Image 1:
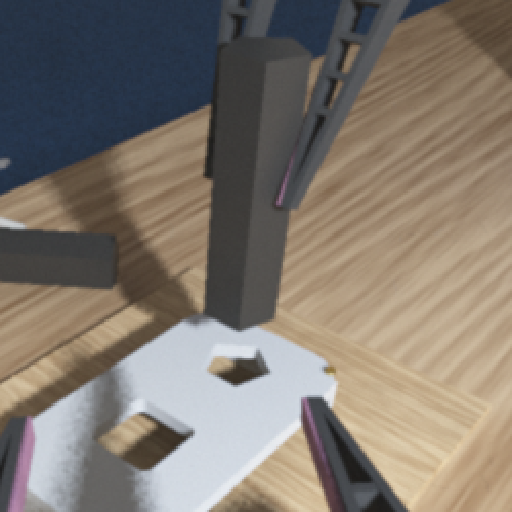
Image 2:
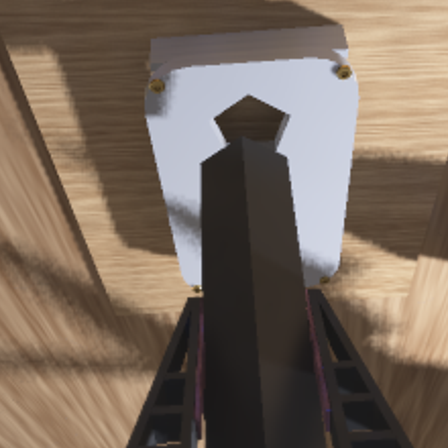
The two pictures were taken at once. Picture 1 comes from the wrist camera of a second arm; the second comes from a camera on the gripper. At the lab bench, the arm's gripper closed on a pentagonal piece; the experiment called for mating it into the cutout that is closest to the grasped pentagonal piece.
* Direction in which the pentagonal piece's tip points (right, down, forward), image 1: [-0.02, 0.78, 0.63]
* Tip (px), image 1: (239,310)
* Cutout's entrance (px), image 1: (236,363)
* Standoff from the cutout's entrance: 21.2 mm
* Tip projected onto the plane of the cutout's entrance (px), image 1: (234,356)
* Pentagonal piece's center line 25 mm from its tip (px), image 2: (249,234)
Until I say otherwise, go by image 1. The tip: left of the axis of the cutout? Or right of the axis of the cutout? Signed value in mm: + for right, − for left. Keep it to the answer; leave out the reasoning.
-0.8
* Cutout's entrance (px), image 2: (250,128)
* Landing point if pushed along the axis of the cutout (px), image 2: (241,122)
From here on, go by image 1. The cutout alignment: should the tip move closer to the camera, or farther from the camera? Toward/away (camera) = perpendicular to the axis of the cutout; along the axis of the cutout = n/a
Closer
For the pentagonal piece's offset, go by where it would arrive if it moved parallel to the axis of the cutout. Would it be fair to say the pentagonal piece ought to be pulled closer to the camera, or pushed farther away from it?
pulled
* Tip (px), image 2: (244,170)
